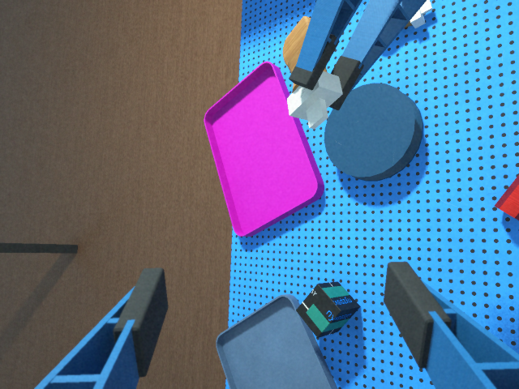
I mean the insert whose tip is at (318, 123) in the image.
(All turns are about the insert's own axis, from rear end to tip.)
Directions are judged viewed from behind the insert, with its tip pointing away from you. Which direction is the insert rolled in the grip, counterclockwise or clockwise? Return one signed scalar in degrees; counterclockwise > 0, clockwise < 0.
-19
